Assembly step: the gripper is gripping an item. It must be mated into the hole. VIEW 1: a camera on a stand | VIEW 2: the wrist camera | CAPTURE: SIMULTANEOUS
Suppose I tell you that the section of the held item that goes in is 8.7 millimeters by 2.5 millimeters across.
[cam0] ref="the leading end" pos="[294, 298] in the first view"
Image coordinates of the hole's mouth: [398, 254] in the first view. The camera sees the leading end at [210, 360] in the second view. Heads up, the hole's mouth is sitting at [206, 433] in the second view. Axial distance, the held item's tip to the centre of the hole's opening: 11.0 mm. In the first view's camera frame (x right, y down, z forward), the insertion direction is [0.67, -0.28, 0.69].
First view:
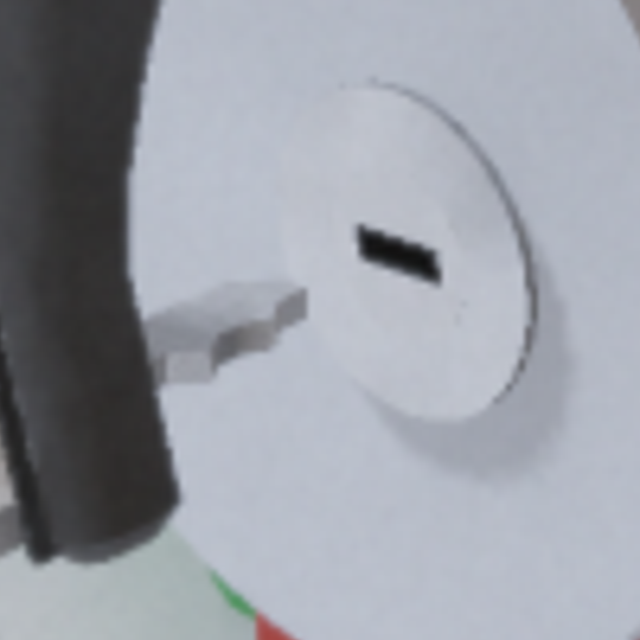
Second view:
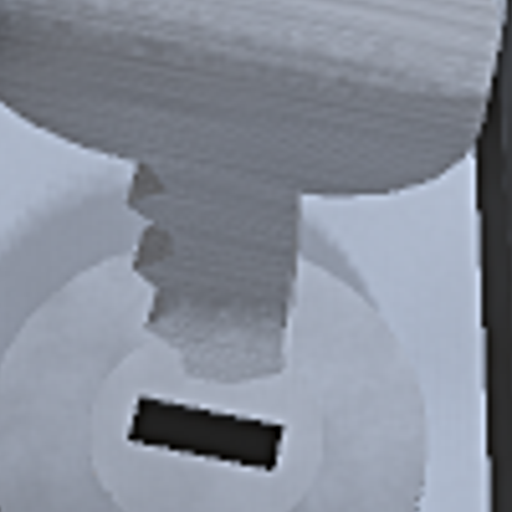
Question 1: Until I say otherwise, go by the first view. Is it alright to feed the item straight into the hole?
Yes. It's lined up and straight, so guide it straight in.
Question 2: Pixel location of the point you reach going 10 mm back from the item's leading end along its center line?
[196, 342]
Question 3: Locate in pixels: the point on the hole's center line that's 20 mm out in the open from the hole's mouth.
[208, 339]
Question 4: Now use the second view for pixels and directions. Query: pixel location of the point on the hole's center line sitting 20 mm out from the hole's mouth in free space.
[208, 289]
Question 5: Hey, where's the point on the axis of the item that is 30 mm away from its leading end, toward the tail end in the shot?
[216, 87]
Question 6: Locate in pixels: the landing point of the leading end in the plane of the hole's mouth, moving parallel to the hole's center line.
[209, 434]
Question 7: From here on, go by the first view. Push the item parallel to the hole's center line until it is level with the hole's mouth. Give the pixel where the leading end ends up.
[396, 253]
